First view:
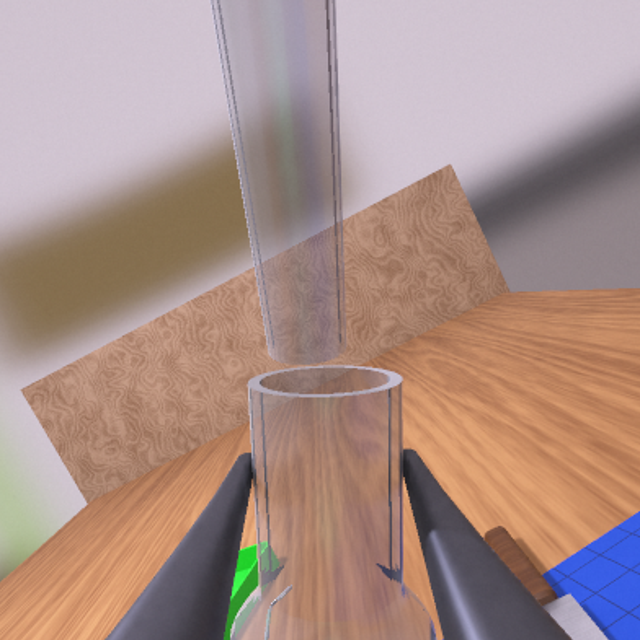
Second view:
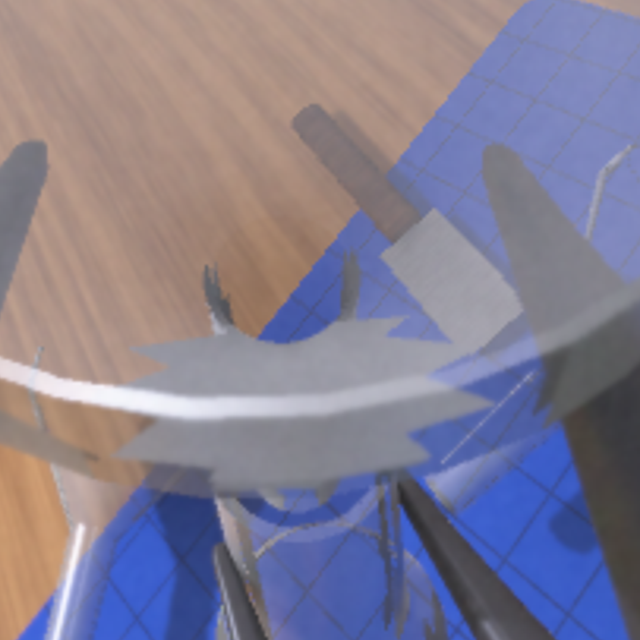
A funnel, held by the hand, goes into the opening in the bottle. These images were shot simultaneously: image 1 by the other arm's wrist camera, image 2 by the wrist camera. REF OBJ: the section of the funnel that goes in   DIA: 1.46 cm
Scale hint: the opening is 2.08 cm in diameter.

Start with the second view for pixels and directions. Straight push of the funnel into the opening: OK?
Not yet. Swing the funnel's tail end 16 degrees to the far side, pivoting on its tip. Shift the funnel 0.54 cm to the far side. Then guide it straight in.
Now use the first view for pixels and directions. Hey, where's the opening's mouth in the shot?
[324, 379]
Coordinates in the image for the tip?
[307, 347]
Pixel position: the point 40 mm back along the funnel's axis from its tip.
[277, 40]
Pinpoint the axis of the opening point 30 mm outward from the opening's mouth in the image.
[319, 183]
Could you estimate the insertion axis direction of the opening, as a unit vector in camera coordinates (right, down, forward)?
[0.03, 0.98, 0.20]
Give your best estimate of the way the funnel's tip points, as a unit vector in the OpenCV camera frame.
[0.09, 0.89, 0.45]
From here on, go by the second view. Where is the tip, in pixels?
[296, 462]
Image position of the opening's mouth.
[301, 453]
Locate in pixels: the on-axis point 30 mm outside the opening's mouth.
[275, 296]
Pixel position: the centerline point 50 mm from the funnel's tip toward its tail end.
[281, 268]
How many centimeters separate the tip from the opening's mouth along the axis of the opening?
0.59 cm
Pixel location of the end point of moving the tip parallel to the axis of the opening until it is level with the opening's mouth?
[300, 491]
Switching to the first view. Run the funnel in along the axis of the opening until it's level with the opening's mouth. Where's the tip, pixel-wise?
[308, 386]
